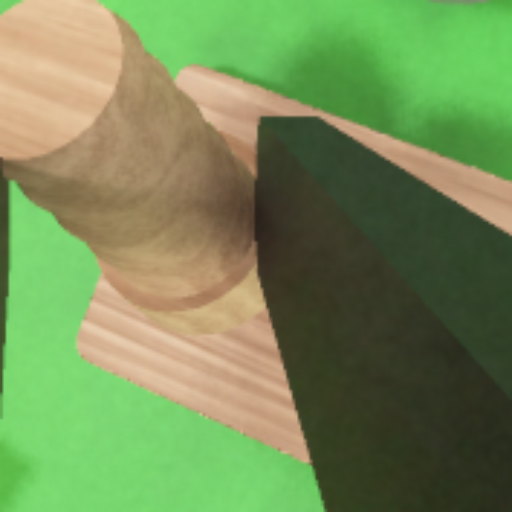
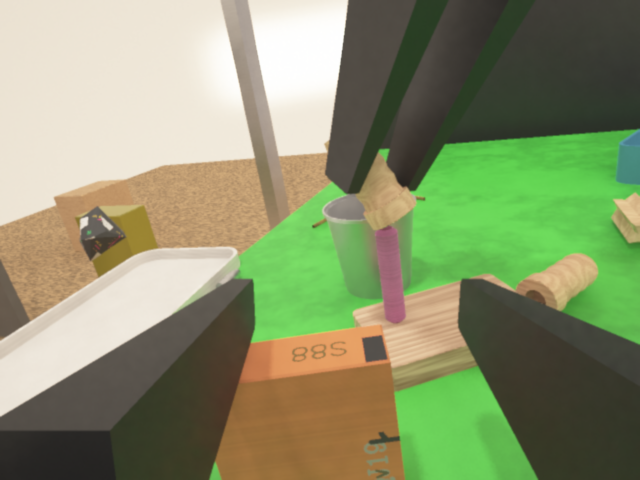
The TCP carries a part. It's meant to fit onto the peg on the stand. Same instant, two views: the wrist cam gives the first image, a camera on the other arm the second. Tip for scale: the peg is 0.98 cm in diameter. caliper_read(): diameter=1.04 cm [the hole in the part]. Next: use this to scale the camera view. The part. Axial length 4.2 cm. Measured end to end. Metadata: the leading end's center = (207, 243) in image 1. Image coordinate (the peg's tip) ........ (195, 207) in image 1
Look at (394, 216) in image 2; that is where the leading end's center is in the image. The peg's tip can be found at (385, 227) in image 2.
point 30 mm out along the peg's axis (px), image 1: (150, 206)
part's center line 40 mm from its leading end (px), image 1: (46, 81)
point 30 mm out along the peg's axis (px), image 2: (378, 159)
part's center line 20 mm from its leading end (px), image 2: (369, 176)
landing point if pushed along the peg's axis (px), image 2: (395, 228)
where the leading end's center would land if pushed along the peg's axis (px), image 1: (213, 242)
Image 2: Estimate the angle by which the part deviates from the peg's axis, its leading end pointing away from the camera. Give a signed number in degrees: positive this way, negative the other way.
-7.7
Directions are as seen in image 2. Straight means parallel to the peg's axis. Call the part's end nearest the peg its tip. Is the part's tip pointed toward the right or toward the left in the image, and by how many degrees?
Toward the right, 25.8°
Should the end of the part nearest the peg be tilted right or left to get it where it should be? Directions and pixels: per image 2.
left
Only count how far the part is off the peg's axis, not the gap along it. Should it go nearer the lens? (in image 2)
No
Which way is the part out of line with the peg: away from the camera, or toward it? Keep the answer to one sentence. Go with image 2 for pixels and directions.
It is out of line toward the camera.
